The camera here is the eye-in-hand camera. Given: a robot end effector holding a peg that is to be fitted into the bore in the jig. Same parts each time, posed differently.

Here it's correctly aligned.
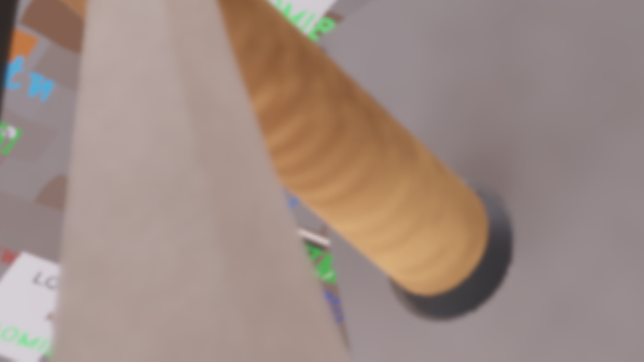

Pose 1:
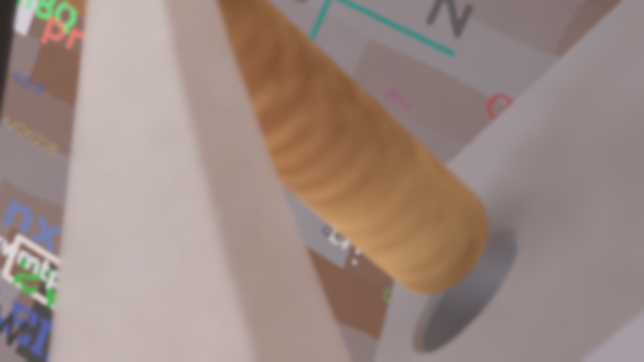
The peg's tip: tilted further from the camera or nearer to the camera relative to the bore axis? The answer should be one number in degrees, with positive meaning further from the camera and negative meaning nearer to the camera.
32.8
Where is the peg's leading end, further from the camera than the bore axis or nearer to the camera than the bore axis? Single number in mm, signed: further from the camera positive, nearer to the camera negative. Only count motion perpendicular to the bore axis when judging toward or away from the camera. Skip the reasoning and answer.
5.2
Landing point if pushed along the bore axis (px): (467, 266)

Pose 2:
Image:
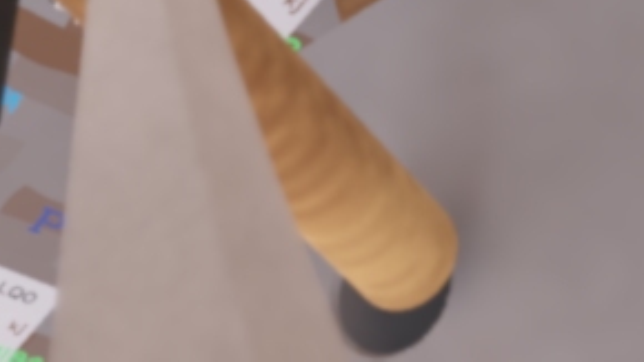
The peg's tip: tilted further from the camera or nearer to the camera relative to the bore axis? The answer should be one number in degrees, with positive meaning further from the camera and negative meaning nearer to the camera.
1.1
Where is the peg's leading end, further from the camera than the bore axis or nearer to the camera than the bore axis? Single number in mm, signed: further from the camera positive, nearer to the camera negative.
-2.4
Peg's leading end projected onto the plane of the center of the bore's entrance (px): (420, 267)

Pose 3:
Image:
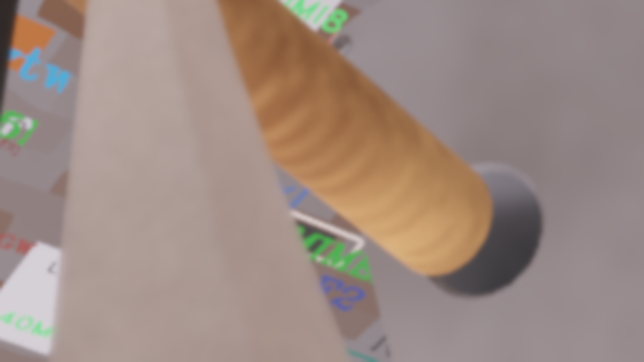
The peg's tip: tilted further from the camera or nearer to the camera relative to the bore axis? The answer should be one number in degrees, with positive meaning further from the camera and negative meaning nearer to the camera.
0.9
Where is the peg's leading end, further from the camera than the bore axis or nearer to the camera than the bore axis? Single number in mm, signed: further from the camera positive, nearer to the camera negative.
-0.9
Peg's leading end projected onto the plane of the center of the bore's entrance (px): (471, 244)

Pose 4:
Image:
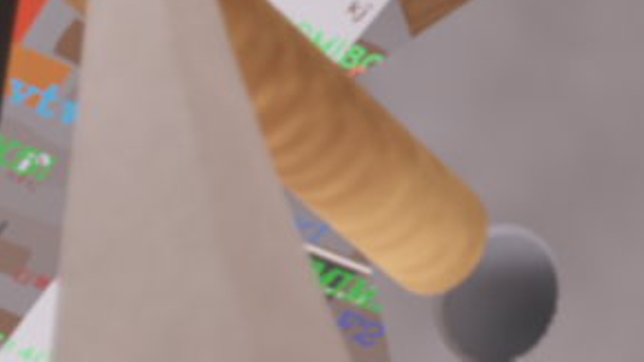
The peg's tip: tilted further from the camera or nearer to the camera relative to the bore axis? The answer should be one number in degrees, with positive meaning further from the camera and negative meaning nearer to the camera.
1.1
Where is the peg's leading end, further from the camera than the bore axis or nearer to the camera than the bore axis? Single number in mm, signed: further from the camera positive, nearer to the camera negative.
0.6
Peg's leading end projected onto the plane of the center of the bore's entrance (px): (494, 286)

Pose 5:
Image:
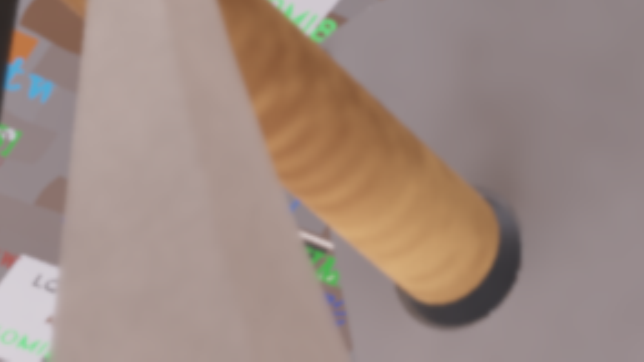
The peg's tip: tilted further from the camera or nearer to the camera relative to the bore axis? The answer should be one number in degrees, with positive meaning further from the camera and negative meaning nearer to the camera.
-1.9
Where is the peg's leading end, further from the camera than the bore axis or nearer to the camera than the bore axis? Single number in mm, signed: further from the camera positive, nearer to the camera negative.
-0.1
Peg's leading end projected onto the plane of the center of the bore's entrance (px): (457, 254)
